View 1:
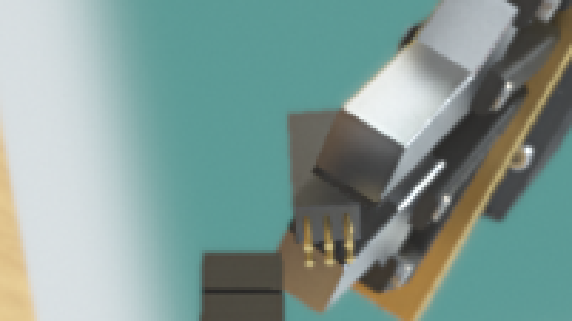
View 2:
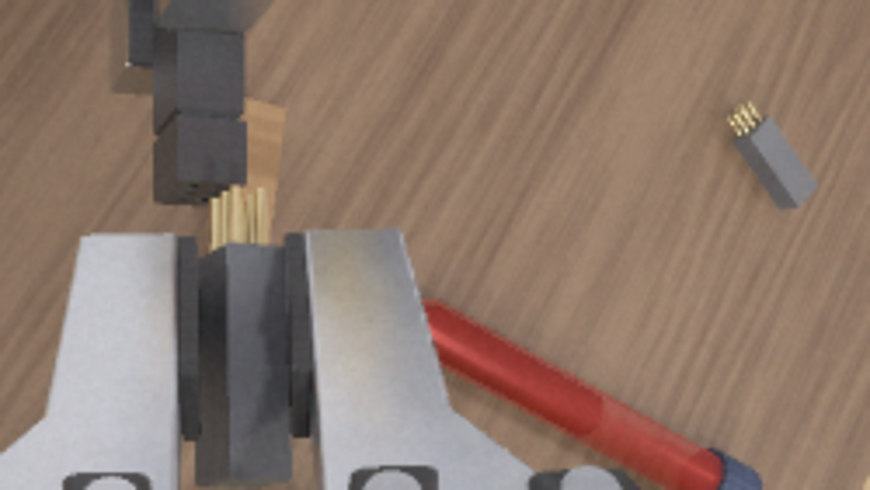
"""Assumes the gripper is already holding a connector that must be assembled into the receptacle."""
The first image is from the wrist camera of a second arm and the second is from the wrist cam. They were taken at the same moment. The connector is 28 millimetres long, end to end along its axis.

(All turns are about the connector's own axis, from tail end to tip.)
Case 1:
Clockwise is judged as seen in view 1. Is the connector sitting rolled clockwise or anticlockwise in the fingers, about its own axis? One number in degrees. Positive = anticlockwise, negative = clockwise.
23
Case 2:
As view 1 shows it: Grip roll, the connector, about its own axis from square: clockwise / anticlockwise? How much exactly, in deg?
Anticlockwise, 23 degrees
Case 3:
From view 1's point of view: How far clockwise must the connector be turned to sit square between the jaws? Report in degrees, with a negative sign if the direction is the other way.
23
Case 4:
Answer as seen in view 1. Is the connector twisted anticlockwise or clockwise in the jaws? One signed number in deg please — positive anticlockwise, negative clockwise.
23
